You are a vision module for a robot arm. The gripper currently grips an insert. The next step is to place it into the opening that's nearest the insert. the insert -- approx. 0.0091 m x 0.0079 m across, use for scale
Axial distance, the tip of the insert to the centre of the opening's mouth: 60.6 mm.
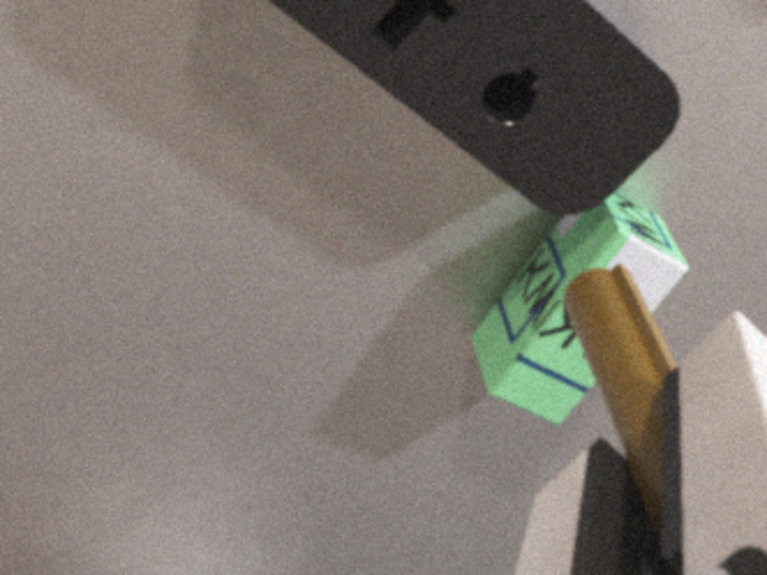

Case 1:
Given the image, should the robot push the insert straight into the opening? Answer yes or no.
Yes. It's lined up and straight, so guide it straight in.

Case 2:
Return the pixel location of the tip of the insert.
(595, 295)

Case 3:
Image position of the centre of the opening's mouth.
(509, 98)

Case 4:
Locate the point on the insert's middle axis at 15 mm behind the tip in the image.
(625, 365)

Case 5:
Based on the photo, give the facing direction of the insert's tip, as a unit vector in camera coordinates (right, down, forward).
[-0.28, -0.59, 0.76]

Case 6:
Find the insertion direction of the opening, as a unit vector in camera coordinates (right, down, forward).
[-0.28, -0.59, 0.76]

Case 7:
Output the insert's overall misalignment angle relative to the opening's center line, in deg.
0°
